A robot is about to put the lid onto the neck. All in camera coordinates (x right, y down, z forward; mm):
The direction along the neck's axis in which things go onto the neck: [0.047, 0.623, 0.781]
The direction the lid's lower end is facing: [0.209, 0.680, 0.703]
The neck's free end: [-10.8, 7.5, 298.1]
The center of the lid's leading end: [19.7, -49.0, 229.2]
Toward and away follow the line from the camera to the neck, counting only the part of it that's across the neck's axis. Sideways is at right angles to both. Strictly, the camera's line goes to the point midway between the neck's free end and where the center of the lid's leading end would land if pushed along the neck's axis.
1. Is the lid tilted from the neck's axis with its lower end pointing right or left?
Right
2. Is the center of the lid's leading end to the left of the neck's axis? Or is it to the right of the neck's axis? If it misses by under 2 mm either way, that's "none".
Right
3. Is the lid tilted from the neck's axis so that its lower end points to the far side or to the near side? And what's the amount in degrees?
6 degrees to the near side
